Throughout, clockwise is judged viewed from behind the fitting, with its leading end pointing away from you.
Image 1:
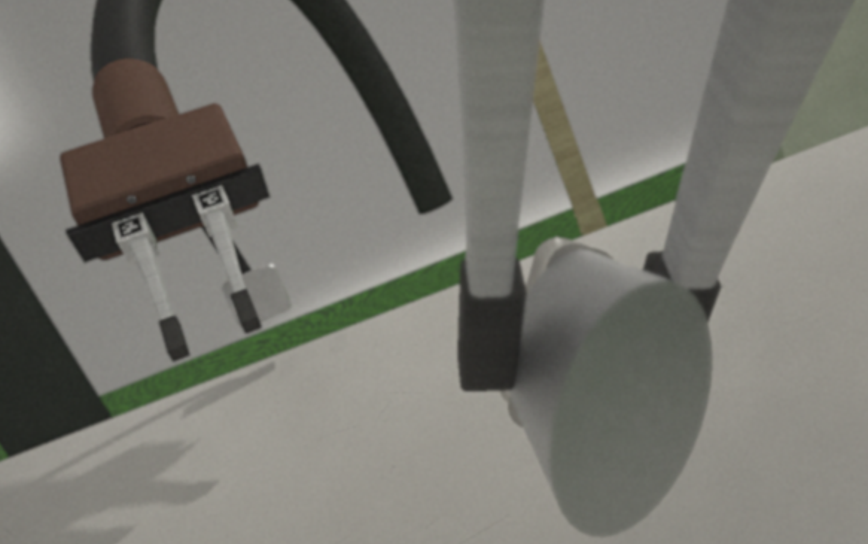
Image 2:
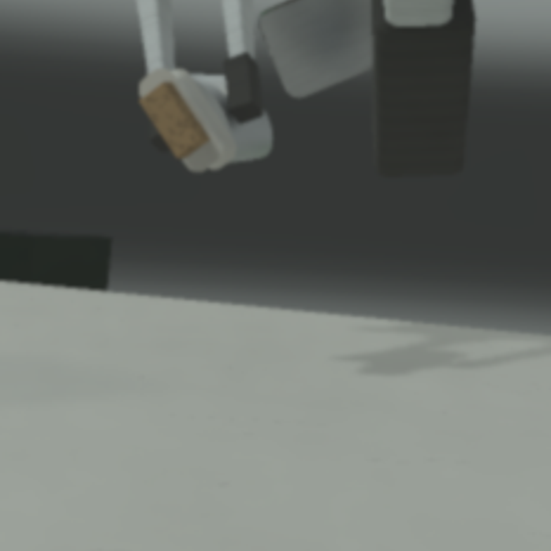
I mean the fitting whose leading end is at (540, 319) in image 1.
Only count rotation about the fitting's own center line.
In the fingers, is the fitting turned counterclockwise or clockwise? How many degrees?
16° clockwise
